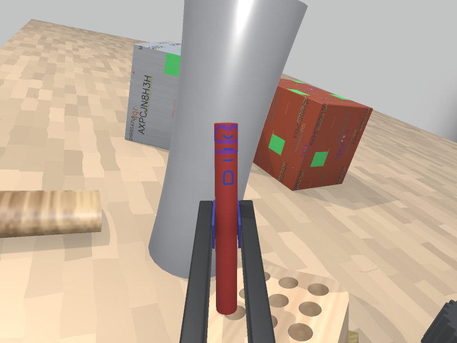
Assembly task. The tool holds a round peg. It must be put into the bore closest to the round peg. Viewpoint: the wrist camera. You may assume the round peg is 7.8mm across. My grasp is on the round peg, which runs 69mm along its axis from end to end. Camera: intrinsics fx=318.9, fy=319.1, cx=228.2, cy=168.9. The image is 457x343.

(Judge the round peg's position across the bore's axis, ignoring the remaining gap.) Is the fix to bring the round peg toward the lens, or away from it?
Toward the lens, 2.3 mm.
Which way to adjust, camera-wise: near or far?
Near.
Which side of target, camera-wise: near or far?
Far.
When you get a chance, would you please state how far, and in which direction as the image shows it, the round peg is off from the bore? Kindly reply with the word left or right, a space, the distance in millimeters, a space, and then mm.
left 2.9 mm
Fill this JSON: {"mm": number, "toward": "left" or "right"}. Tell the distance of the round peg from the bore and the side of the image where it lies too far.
{"mm": 2.9, "toward": "left"}
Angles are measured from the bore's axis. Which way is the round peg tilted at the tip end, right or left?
Left
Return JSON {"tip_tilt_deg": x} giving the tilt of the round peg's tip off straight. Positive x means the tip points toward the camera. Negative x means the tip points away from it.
{"tip_tilt_deg": 2}
